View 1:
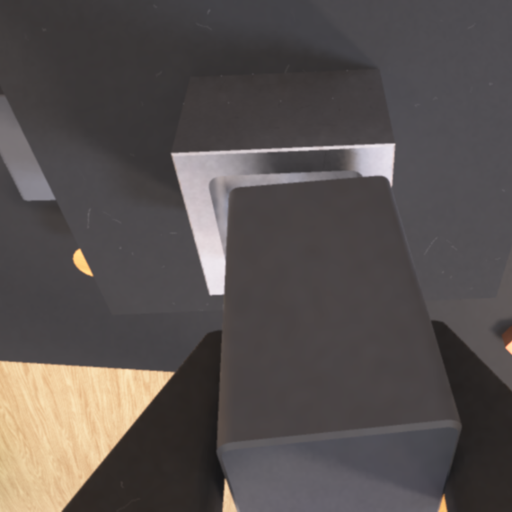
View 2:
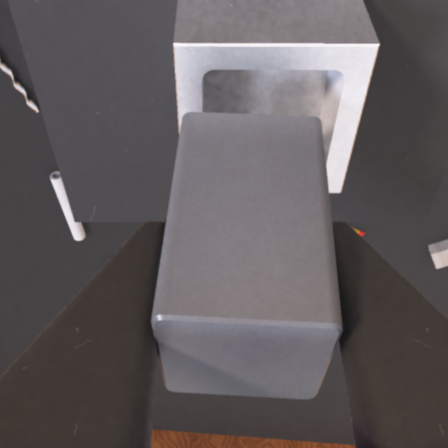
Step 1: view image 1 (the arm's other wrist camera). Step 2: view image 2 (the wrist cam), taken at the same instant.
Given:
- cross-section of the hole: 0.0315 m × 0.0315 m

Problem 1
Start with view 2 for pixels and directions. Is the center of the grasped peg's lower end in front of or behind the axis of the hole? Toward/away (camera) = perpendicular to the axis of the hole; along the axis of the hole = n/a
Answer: behind
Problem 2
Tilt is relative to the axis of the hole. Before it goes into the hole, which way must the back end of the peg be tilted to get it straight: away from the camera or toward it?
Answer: The back end must be tilted 2.0° toward the camera.
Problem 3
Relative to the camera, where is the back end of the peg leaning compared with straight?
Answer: Away from the camera
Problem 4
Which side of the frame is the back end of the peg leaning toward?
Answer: Left
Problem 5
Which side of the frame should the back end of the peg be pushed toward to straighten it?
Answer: Right
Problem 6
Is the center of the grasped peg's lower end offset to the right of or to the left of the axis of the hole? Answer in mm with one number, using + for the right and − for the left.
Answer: -5
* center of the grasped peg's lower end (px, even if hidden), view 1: (312, 239)
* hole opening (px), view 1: (290, 229)
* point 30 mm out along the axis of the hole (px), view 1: (290, 345)
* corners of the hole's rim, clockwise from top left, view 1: (206, 176), (364, 169), (361, 273), (229, 279)
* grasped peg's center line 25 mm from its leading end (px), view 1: (324, 337)
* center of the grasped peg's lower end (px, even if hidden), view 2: (248, 164)
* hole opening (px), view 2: (268, 129)
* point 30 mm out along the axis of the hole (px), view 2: (277, 220)
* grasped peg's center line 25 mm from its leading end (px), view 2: (246, 247)
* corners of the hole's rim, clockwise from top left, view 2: (201, 69), (346, 69), (323, 177), (203, 177)
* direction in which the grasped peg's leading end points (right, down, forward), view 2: [0.06, -0.79, 0.60]
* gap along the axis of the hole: 8 mm
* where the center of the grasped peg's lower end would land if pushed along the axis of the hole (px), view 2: (247, 143)
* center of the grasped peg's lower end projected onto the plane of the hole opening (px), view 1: (311, 213)
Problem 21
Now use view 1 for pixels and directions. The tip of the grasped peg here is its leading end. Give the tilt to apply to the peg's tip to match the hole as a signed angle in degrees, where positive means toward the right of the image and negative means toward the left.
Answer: +3.3°
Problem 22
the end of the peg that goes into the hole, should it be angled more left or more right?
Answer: right
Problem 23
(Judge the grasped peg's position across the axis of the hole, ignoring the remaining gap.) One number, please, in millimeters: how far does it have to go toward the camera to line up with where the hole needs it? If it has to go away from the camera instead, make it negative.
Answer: -5 mm
